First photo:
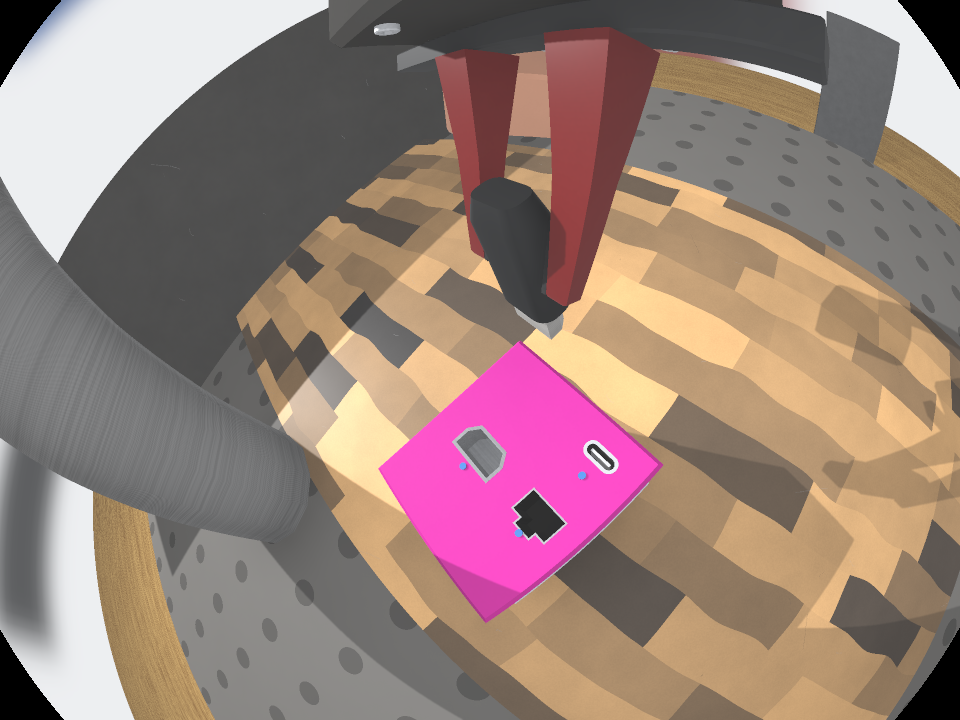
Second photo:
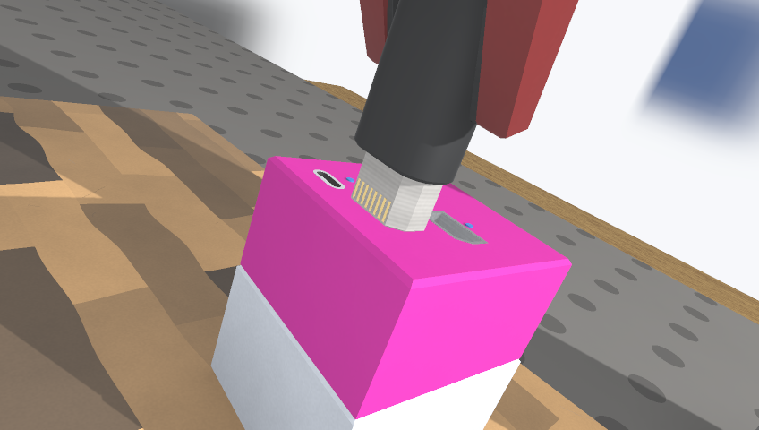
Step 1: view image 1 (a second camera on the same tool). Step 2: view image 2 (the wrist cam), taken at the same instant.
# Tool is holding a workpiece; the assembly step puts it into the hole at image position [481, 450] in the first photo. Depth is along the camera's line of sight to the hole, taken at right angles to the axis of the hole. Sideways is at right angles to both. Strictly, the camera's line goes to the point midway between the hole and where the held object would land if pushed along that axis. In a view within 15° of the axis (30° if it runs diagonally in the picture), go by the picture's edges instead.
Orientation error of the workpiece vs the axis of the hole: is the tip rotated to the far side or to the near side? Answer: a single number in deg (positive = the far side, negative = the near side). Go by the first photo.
0.0
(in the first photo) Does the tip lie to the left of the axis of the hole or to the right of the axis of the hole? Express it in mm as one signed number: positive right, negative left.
+33
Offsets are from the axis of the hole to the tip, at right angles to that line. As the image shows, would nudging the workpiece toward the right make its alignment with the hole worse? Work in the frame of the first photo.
Yes
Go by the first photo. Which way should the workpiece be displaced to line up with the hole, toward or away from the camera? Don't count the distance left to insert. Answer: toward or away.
toward
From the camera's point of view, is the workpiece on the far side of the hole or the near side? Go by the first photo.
The far side
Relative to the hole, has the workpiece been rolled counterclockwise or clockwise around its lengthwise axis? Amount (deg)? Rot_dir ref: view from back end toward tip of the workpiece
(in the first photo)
counterclockwise, 0.5°
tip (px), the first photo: (542, 318)
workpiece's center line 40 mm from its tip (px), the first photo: (503, 199)
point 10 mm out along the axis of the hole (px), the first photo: (468, 440)
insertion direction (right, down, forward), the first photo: [0.32, 0.48, 0.82]
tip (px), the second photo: (382, 211)
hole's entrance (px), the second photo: (452, 226)
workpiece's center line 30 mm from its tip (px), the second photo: (450, 29)
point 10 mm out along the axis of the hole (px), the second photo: (468, 189)
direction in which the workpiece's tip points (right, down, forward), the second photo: [-0.32, 0.88, 0.36]
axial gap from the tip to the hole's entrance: 10 mm
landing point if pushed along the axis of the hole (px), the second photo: (363, 263)
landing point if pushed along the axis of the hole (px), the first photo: (548, 338)
